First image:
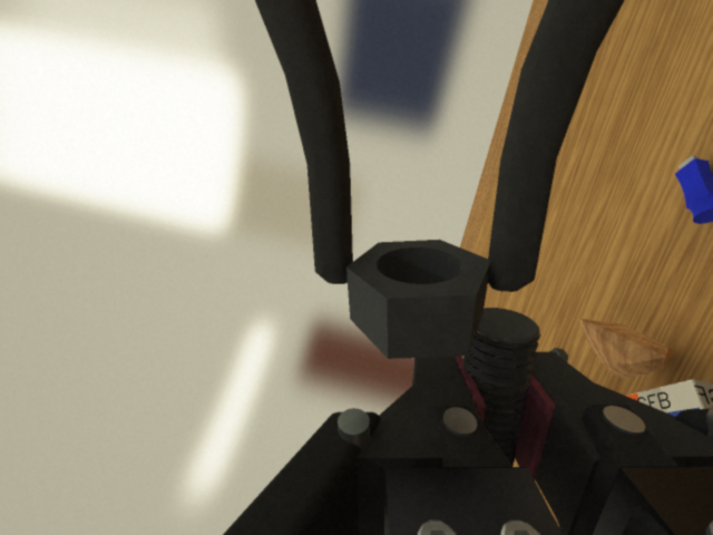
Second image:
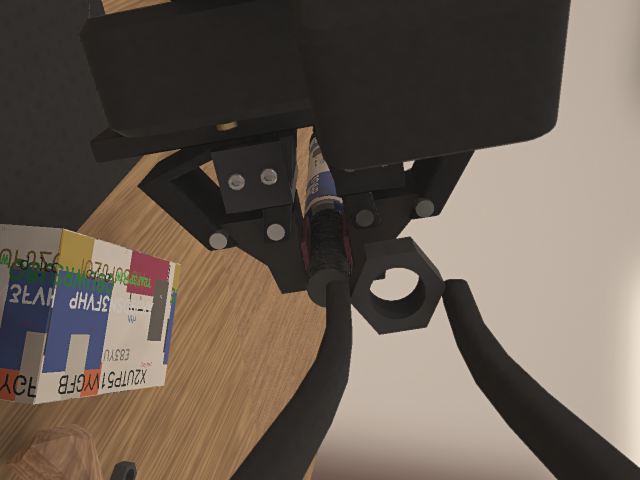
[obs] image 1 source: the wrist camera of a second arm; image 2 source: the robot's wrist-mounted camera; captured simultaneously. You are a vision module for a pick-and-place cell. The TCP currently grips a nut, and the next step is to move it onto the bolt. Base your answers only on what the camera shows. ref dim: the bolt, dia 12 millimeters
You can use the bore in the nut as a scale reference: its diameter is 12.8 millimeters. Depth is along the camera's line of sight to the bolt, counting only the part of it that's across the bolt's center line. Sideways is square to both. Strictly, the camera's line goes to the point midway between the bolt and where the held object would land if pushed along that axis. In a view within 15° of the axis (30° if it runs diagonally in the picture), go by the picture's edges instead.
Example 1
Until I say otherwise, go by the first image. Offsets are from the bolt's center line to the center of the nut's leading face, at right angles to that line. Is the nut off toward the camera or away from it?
toward

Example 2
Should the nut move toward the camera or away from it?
away

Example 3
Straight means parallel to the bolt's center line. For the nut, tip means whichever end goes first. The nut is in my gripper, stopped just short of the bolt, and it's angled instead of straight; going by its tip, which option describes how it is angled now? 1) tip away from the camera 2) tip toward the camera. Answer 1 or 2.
1

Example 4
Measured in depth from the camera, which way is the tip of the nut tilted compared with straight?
Away from the camera

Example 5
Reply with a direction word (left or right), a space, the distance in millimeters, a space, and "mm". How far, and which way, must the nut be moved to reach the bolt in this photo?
right 14.1 mm
